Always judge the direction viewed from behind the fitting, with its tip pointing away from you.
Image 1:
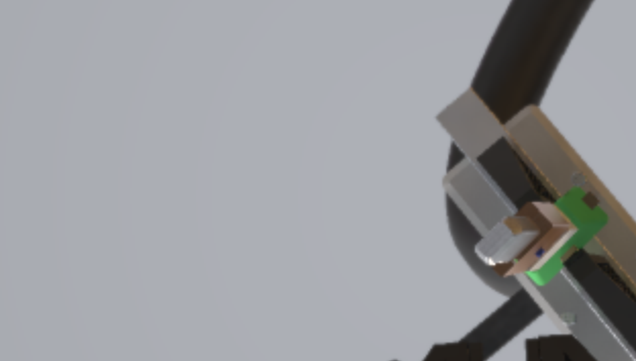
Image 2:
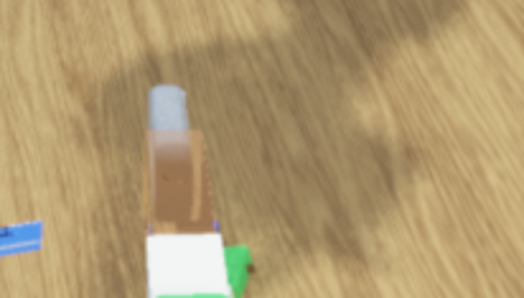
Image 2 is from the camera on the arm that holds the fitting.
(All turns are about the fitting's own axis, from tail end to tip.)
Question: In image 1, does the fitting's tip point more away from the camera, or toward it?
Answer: Toward
